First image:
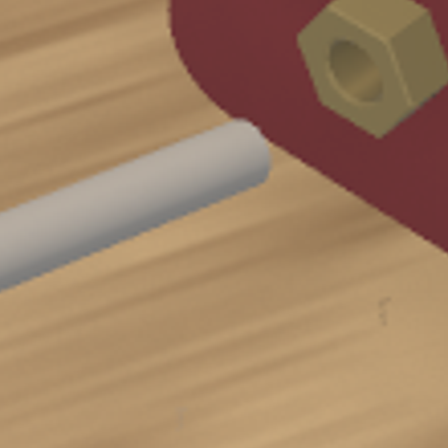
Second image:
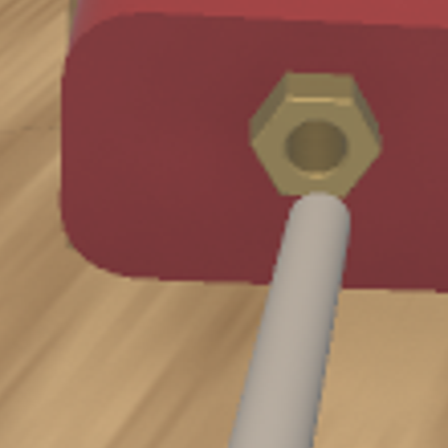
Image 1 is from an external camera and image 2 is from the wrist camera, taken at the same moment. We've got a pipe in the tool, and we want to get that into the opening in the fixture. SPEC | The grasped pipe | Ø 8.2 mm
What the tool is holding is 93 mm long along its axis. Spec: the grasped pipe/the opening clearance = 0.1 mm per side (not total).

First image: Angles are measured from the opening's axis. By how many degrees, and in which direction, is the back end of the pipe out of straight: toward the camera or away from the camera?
6°, toward the camera

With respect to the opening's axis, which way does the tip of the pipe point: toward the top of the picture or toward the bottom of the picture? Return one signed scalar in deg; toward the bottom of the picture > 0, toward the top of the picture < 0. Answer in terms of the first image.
12
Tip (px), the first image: (246,152)
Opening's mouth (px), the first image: (352,73)
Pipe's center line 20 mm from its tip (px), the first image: (118,204)
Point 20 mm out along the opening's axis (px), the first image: (240,157)
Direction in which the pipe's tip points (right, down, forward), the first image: [0.78, -0.32, 0.54]
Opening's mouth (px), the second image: (316,149)
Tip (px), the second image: (319,222)
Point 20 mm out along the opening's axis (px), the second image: (319,226)
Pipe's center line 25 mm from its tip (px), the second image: (302,299)
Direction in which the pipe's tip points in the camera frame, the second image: [0.08, -0.26, 0.96]
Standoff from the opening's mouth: 19.0 mm
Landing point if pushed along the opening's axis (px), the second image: (316,148)
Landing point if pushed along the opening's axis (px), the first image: (352,73)
